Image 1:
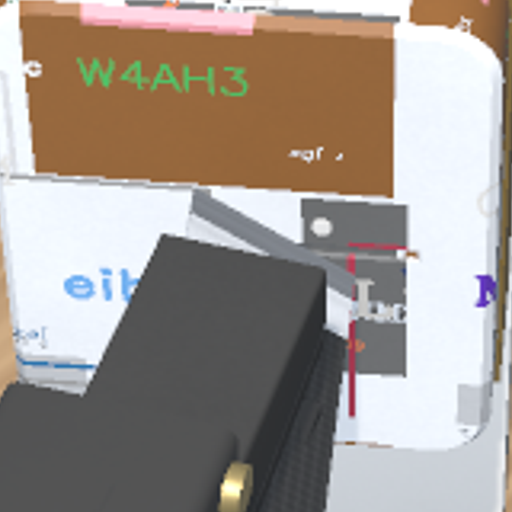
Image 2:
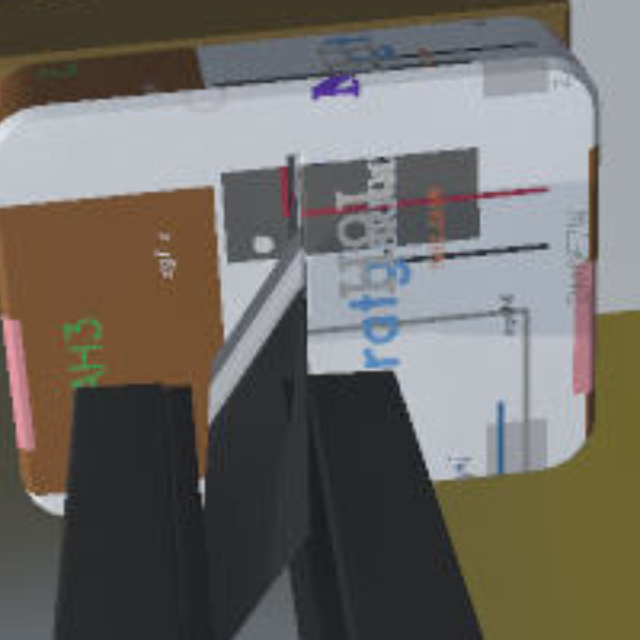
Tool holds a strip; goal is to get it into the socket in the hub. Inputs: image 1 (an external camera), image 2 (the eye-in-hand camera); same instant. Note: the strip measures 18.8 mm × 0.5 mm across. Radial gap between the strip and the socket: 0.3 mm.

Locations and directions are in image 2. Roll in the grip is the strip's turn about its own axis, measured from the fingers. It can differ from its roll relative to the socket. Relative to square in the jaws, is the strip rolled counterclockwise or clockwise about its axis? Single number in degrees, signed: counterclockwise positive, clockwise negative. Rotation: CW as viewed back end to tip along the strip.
-30
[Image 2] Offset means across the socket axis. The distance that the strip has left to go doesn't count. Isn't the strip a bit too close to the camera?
No
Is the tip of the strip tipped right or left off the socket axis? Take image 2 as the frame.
right
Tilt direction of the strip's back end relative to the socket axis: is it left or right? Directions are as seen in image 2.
left
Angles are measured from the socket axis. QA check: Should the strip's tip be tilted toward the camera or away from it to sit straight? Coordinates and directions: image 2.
The tip should be tilted 3° toward the camera.
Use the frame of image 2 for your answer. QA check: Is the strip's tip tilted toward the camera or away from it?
The tip is tilted 3° away from the camera.
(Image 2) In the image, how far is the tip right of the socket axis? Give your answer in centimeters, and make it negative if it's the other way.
-0.55
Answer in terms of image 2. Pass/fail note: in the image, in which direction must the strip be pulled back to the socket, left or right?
Right
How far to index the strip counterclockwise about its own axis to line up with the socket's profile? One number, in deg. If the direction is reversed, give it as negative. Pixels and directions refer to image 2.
32
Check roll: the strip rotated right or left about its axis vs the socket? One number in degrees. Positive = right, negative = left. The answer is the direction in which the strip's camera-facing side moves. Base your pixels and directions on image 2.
32
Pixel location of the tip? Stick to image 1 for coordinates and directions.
(275, 233)
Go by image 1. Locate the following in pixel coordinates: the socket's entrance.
(322, 250)
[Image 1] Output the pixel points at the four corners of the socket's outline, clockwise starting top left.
(226, 240), (417, 253), (417, 260), (227, 247)
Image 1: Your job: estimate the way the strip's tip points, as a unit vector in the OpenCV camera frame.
[0.04, -0.62, 0.78]
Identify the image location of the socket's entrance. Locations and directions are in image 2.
(298, 239)
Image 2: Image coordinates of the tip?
(257, 295)
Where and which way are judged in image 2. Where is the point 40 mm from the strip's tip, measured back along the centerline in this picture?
(250, 596)
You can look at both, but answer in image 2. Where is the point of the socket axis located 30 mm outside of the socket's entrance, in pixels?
(357, 436)
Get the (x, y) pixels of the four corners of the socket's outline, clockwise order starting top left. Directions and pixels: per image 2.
(288, 156), (300, 155), (308, 318), (297, 319)
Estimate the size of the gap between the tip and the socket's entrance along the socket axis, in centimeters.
0.26 cm
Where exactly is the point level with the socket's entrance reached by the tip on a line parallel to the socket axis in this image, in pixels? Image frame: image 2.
(254, 280)
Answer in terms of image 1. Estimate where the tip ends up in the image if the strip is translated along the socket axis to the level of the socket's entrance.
(278, 214)
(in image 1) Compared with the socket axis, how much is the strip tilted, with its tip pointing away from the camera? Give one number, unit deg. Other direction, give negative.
9
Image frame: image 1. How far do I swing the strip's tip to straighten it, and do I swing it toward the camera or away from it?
9°, toward the camera
